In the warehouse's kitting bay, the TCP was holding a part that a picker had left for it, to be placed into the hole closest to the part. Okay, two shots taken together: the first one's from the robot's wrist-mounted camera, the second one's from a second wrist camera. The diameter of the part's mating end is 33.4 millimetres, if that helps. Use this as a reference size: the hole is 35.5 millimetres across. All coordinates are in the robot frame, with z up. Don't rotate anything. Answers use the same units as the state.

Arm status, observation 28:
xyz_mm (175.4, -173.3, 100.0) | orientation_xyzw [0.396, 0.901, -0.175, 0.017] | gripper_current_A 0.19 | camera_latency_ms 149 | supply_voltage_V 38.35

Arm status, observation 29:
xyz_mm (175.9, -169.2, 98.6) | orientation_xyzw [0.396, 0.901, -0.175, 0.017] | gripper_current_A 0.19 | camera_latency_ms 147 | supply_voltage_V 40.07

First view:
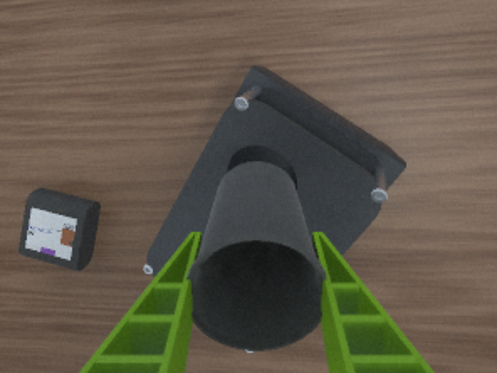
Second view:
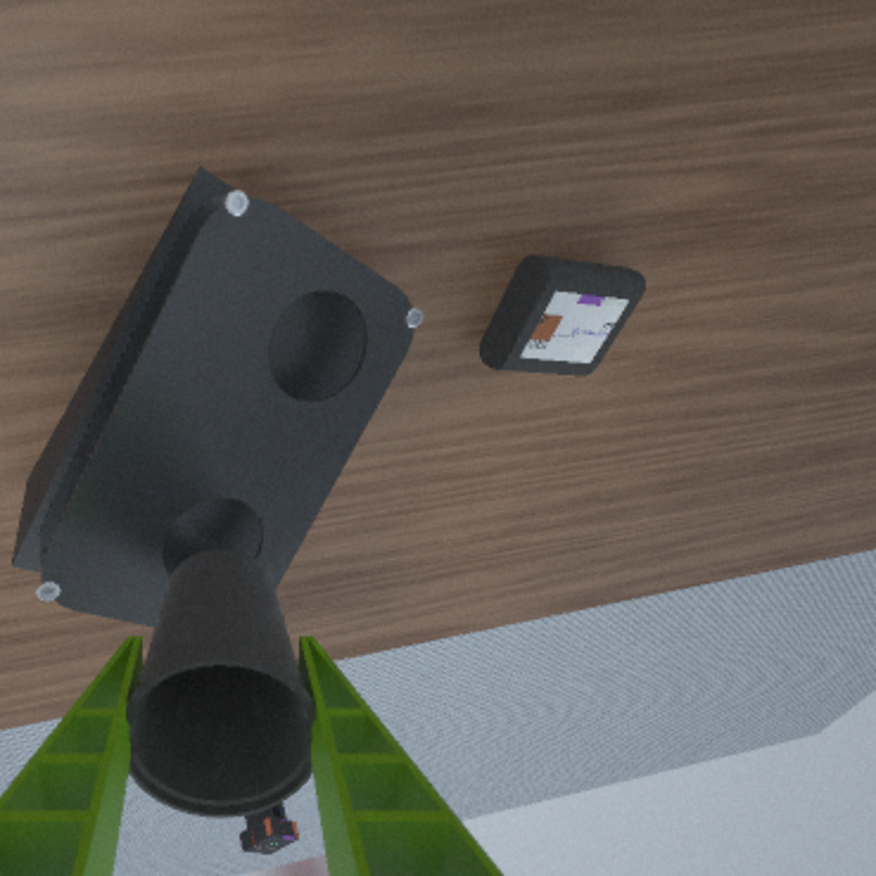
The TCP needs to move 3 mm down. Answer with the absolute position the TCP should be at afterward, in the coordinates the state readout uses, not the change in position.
(175.9, -169.2, 95.6)
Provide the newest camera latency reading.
147 ms
